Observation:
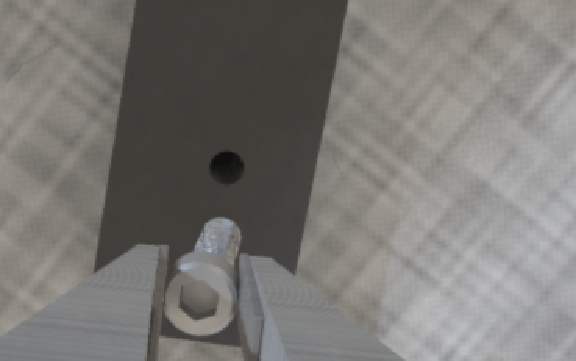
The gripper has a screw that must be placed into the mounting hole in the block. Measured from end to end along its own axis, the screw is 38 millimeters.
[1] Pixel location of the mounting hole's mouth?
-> x=226, y=167
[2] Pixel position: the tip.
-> x=221, y=236
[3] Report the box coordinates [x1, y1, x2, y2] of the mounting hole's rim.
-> [209, 150, 244, 184]
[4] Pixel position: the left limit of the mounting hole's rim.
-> x=209, y=168
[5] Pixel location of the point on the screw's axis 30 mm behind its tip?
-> x=204, y=284
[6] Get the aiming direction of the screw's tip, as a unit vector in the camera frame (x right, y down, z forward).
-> [0.14, -0.15, 0.98]
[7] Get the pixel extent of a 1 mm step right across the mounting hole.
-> 4.0
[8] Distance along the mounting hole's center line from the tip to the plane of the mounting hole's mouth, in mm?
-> Unclear from nearly end-on: roughly 41 to 65 mm. A look from the side would help.
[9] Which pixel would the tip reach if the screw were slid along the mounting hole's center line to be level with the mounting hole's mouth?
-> x=206, y=181
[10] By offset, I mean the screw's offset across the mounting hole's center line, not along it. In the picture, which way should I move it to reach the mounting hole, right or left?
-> right
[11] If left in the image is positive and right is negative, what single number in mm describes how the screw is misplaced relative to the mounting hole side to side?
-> +5.0 mm
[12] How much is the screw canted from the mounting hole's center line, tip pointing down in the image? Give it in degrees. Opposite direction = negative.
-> 1
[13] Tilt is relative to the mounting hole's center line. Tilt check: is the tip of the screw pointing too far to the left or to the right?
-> right
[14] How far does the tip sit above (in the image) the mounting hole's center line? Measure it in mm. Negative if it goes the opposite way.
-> -3.5
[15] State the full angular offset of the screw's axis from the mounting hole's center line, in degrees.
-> 10°
